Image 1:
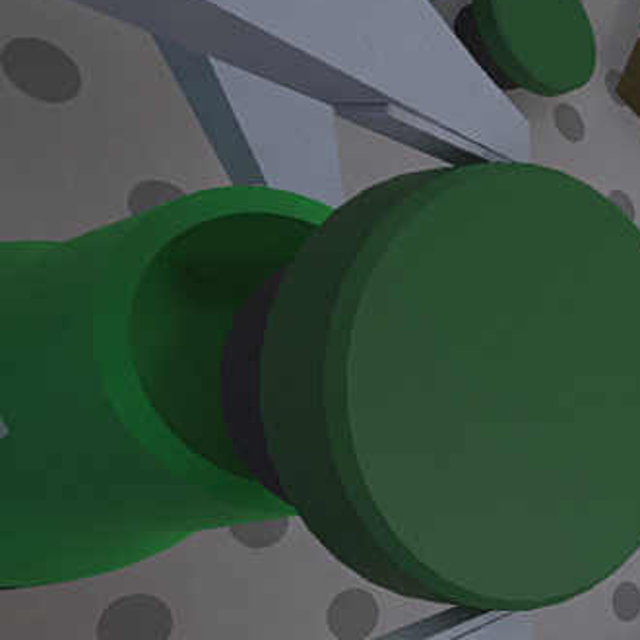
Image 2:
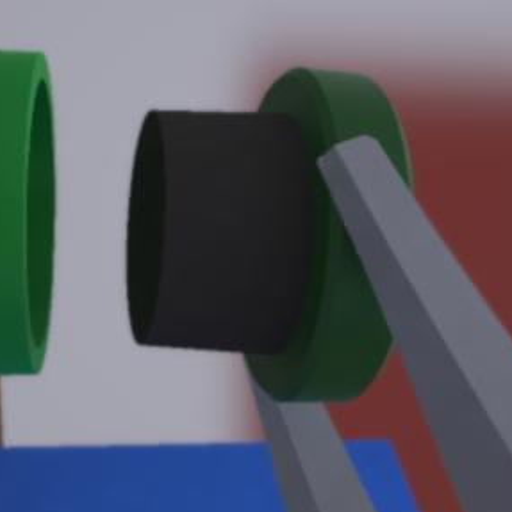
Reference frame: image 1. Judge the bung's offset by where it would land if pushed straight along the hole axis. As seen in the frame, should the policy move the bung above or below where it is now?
Above
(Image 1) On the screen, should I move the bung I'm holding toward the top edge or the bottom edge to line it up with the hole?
top
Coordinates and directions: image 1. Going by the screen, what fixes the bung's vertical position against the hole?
Bring it higher
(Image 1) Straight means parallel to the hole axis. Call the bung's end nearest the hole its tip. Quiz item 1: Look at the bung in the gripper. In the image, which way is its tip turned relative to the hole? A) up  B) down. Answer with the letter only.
A
